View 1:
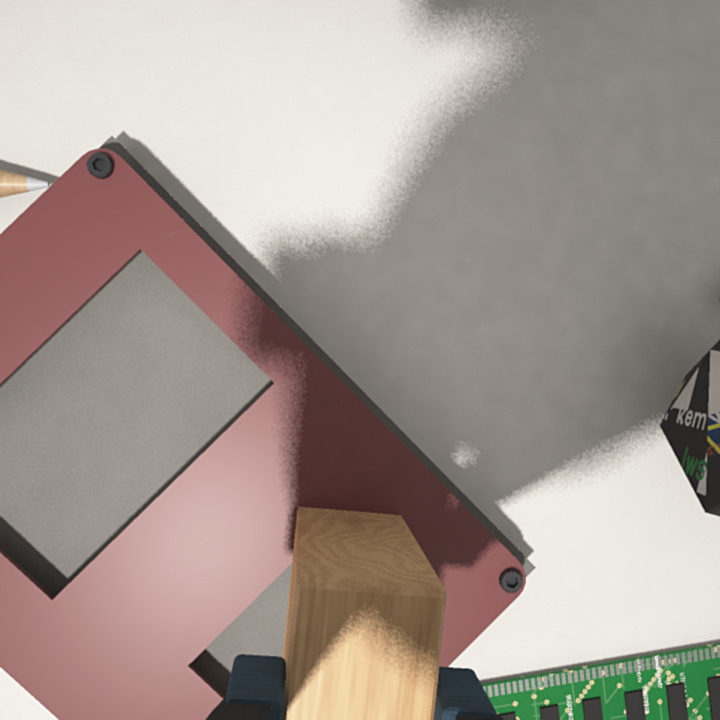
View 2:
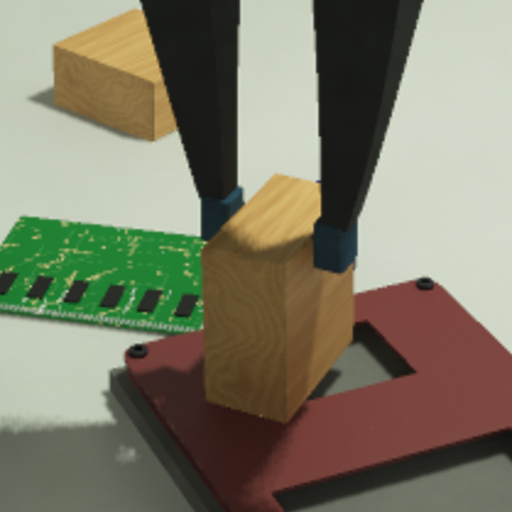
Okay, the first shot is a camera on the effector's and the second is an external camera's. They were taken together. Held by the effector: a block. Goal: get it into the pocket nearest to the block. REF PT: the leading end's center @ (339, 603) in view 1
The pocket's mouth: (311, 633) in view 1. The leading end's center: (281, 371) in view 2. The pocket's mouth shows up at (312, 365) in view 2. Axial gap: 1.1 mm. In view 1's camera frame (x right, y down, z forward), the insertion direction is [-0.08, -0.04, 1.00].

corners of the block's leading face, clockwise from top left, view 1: (300, 509), (397, 517), (378, 696), (281, 691)
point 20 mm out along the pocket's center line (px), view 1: (311, 670)
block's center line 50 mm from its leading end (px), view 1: (354, 699)
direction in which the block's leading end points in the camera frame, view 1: [-0.09, -0.02, 1.00]
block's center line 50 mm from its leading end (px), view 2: (280, 243)
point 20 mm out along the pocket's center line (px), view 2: (313, 314)
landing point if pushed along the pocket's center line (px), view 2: (281, 374)
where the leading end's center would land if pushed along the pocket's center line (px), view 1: (339, 602)

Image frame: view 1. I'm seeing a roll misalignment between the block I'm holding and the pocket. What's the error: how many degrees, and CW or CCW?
40° CCW

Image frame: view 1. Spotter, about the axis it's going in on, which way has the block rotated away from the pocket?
Counterclockwise

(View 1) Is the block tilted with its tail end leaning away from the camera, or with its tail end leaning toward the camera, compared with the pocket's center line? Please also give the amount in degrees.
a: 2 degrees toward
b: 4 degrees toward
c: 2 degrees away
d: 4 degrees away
a

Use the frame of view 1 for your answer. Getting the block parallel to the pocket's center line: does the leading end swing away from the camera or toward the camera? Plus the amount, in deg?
toward, 2 degrees

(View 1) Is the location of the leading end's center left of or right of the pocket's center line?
right

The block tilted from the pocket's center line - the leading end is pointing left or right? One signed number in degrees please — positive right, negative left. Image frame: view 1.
-1

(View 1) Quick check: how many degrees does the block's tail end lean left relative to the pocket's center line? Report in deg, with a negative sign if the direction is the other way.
-1

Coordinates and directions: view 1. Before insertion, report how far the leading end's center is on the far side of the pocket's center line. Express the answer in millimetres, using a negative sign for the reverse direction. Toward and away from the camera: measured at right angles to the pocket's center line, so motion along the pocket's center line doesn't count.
-8.2

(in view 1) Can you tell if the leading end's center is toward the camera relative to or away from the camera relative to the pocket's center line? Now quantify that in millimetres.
toward, 8.2 mm
